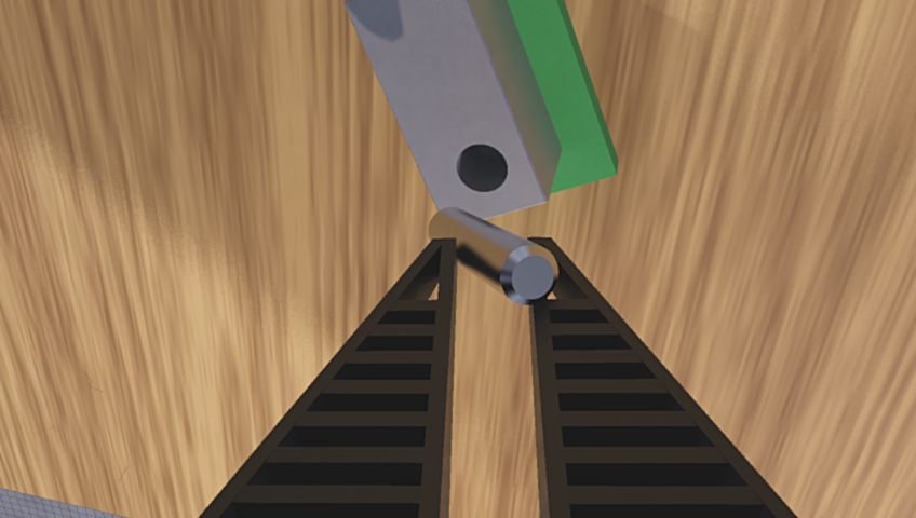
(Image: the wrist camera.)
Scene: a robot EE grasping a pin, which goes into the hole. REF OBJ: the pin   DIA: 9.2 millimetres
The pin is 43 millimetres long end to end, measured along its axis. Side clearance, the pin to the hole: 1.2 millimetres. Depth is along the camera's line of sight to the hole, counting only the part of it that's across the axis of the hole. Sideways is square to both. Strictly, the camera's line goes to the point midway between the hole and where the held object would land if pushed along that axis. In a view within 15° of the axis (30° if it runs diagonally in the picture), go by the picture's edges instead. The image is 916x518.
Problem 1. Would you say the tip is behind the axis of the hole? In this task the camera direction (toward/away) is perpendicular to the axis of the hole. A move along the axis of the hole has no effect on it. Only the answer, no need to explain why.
Yes
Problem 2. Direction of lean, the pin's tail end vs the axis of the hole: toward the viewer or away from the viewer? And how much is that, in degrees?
29.6° toward
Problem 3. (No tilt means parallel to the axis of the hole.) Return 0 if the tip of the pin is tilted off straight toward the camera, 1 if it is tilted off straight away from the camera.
1
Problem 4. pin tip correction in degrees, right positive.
19.3
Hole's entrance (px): (481, 168)
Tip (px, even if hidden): (448, 229)
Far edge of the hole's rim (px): (471, 189)
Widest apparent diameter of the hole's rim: 52 px
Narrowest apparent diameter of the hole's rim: 47 px
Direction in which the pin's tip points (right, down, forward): [-0.30, -0.20, 0.93]
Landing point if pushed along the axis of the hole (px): (473, 178)
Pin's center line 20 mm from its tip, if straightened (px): (423, 282)
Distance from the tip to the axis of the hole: 3.1 mm
